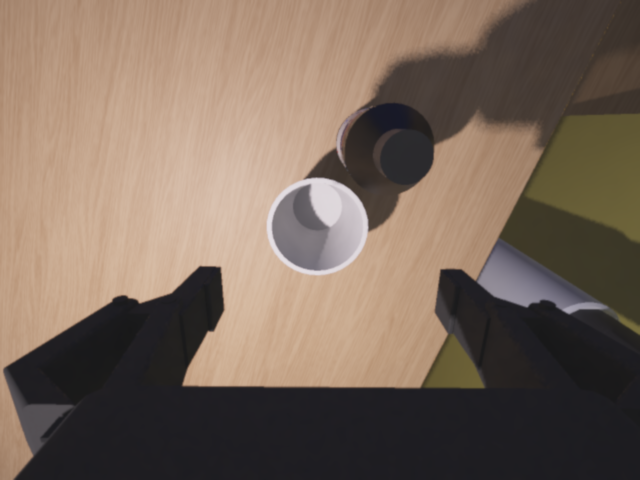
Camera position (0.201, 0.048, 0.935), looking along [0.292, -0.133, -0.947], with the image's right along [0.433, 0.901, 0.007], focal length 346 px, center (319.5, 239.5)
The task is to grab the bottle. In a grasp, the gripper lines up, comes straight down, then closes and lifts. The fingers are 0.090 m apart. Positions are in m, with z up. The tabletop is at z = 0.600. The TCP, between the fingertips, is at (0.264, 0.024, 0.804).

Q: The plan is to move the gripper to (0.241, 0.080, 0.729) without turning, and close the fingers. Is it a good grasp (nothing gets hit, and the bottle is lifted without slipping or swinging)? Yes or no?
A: Yes

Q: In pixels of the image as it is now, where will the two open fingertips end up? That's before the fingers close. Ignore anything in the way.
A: (319, 162) and (471, 164)

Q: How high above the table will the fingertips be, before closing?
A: 0.129 m
